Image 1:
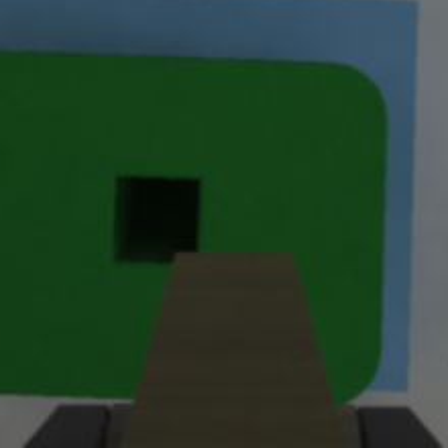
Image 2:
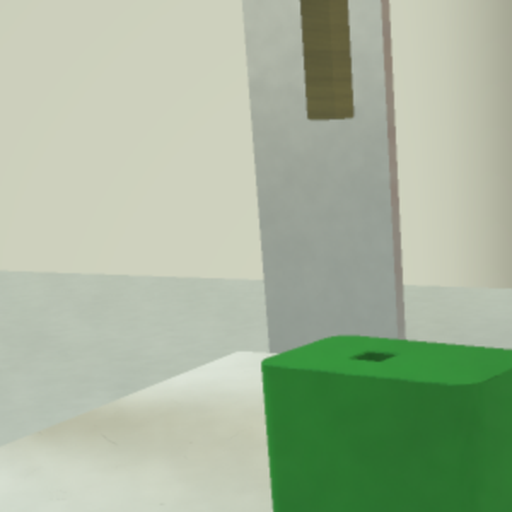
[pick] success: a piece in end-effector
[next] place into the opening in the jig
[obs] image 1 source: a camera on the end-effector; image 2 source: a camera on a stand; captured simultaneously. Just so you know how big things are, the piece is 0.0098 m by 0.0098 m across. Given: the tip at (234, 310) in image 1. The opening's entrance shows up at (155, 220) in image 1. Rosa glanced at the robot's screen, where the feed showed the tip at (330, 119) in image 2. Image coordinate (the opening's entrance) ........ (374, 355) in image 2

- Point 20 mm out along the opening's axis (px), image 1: (146, 239)
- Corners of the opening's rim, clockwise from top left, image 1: (115, 176), (199, 179), (196, 265), (111, 262)
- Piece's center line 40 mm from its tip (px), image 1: (233, 434)
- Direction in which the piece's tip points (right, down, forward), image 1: [0.02, 0.06, 1.00]
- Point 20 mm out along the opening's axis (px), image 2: (370, 290)
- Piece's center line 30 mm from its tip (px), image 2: (324, 11)
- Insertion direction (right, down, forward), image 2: [0.03, 0.96, 0.27]
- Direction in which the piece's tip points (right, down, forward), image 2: [0.03, 0.97, 0.26]
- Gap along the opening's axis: 69.7 mm
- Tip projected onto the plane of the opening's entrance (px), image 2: (345, 353)
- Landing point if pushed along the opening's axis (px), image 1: (234, 220)

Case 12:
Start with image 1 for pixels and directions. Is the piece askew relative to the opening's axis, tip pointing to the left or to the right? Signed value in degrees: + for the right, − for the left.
0

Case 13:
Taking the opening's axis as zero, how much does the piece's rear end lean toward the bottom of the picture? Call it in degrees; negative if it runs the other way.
0

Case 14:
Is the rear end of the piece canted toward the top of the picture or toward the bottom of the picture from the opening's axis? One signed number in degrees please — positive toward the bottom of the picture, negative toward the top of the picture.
0

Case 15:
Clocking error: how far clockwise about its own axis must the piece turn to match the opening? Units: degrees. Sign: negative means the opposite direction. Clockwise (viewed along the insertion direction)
+2

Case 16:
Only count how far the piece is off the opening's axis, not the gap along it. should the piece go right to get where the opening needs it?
no

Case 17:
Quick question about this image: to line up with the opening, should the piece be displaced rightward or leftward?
It should be displaced leftward.
